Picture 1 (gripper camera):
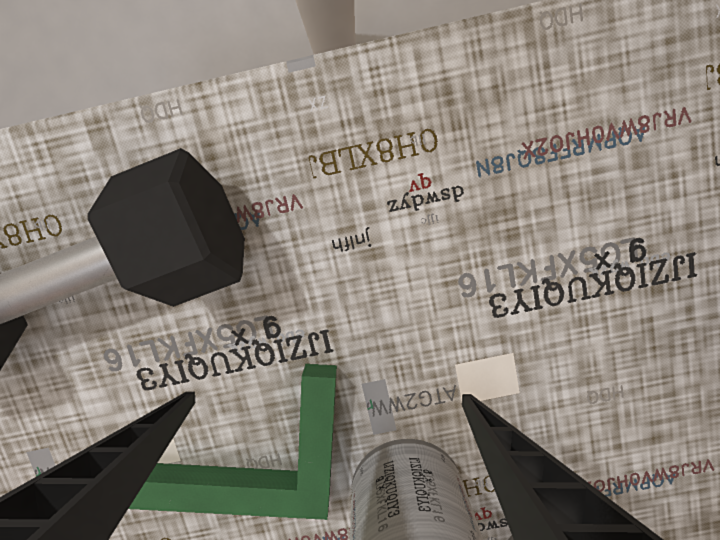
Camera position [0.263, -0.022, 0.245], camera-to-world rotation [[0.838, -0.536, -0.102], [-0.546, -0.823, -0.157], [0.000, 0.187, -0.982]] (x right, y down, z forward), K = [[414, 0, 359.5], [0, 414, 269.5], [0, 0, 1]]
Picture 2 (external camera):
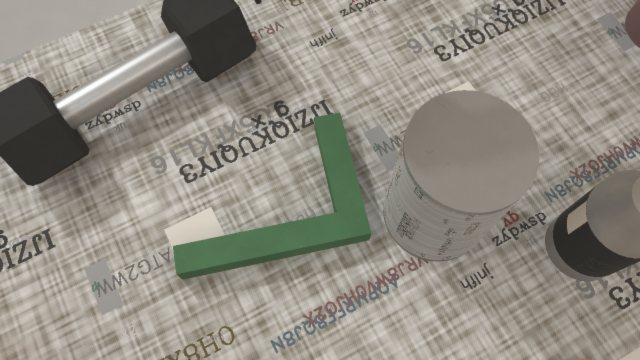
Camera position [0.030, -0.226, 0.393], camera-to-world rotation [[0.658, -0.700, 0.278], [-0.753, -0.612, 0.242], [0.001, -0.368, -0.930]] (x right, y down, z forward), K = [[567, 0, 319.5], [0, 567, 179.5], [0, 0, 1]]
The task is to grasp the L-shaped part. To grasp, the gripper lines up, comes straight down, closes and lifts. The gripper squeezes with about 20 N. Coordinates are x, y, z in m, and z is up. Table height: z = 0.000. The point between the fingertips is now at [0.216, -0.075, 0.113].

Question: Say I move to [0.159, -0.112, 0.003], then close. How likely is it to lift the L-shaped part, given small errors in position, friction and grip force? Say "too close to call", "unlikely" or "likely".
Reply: likely
